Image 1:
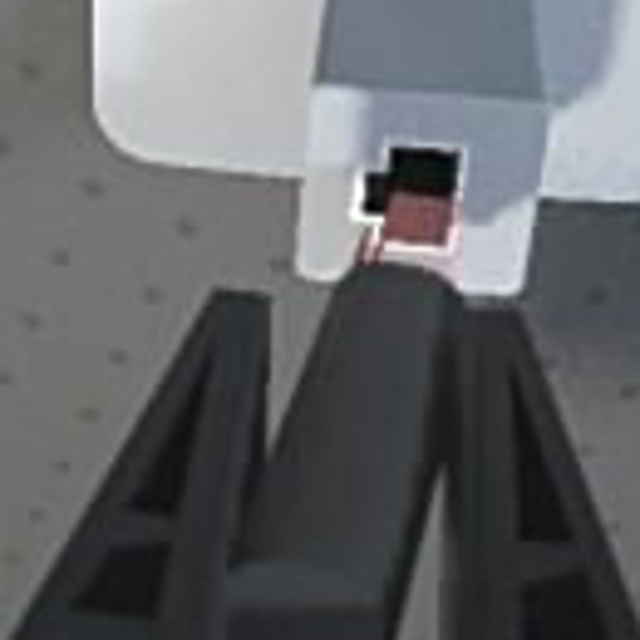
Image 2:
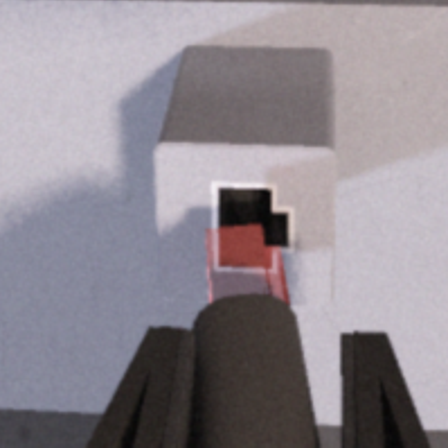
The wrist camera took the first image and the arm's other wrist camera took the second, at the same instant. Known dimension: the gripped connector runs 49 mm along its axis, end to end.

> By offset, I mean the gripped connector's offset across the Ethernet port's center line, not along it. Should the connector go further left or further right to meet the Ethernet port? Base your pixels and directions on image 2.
right

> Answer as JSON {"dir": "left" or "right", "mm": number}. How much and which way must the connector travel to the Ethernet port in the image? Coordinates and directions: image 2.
{"dir": "right", "mm": 0.7}

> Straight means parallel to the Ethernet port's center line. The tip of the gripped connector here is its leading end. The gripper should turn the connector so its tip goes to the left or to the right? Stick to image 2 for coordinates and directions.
So the tip goes to the right.

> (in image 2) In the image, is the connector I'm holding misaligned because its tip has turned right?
No

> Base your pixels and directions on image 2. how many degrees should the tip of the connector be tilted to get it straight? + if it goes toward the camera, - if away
-2°

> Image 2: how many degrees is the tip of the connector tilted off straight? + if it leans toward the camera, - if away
+2°
